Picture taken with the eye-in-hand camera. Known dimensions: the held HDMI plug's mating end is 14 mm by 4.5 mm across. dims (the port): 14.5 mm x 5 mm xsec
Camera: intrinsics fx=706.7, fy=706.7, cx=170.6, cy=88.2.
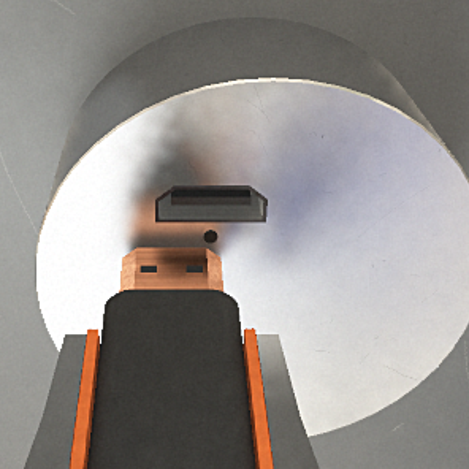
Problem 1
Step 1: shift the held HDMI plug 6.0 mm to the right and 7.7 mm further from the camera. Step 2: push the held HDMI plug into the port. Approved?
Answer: Not yet. That move goes the wrong way. Tilt the held HDMI plug's back end 6 degrees nearer to the camera, pivoting on its tip. Shift the held HDMI plug 6.0 mm to the right and 7.7 mm nearer to the camera. Then push it straight in.
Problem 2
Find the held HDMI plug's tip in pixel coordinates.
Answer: (171, 258)
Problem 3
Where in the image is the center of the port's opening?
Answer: (211, 204)
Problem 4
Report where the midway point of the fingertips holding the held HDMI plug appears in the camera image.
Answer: (171, 363)
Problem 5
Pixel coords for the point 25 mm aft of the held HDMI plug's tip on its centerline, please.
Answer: (171, 418)
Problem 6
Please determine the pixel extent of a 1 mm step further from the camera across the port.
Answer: 6.1
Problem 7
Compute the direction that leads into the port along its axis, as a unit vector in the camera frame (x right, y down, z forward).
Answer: [0.00, -0.41, 0.91]
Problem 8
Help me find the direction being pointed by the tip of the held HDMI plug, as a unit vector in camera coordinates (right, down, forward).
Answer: [0.00, -0.50, 0.87]
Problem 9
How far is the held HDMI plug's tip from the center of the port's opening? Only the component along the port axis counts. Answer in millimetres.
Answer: 1.6 mm
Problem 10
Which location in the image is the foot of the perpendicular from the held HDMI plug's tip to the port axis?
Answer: (212, 211)
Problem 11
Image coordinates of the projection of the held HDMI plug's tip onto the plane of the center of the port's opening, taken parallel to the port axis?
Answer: (171, 251)
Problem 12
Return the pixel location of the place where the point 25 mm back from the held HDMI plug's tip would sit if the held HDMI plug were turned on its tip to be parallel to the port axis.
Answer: (172, 402)
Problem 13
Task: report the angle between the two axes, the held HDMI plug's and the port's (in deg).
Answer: 6 degrees
